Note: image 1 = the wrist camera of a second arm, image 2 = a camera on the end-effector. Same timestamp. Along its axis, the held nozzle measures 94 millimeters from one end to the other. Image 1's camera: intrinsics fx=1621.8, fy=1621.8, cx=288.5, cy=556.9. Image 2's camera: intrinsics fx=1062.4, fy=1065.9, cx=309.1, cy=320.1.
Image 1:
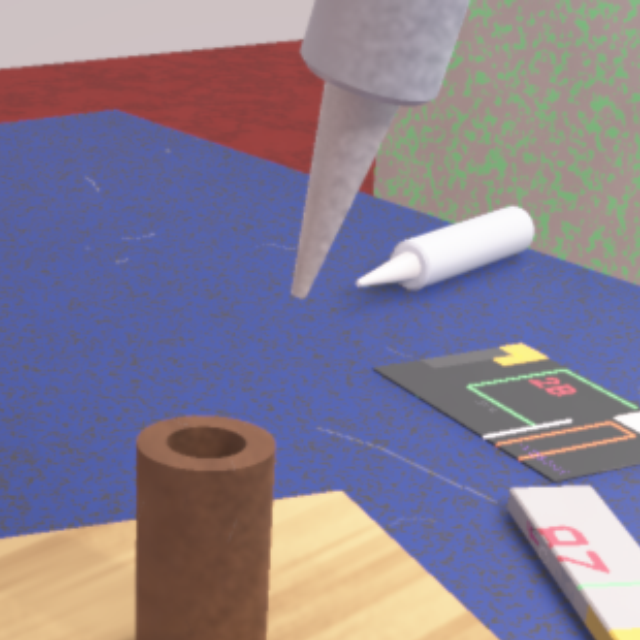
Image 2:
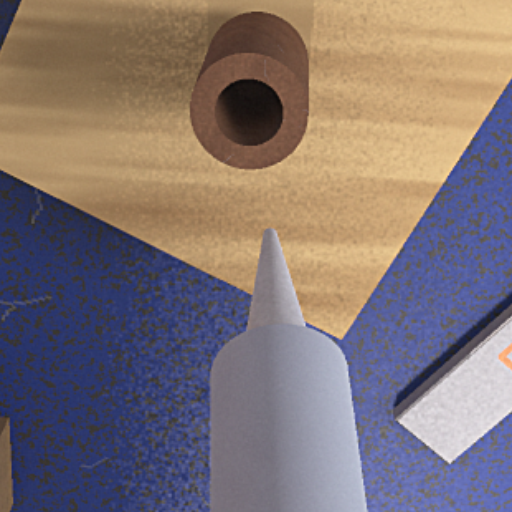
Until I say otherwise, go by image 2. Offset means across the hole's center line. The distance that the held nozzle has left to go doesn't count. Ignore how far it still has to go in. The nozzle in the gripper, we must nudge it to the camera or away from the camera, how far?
To the camera, 10 mm.
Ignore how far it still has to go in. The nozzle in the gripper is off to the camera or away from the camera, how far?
Away from the camera, 10 mm.
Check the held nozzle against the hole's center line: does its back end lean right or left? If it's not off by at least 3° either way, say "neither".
right
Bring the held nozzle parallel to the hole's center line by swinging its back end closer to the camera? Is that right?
yes
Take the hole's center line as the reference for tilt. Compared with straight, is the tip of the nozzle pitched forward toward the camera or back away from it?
The tip is pitched forward toward the camera.
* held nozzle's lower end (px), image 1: (298, 294)
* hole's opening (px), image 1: (206, 442)
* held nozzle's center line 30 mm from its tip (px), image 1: (373, 58)
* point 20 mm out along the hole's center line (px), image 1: (210, 295)
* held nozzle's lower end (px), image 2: (269, 233)
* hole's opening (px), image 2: (249, 112)
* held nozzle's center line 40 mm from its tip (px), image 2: (284, 447)
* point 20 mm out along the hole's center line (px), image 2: (241, 154)
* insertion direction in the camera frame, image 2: [0.00, -0.46, 0.89]
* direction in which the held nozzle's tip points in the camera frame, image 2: [-0.07, -0.66, 0.75]
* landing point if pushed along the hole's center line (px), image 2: (274, 180)
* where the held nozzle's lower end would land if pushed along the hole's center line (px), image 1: (289, 457)
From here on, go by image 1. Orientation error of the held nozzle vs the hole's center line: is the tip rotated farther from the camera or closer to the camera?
farther
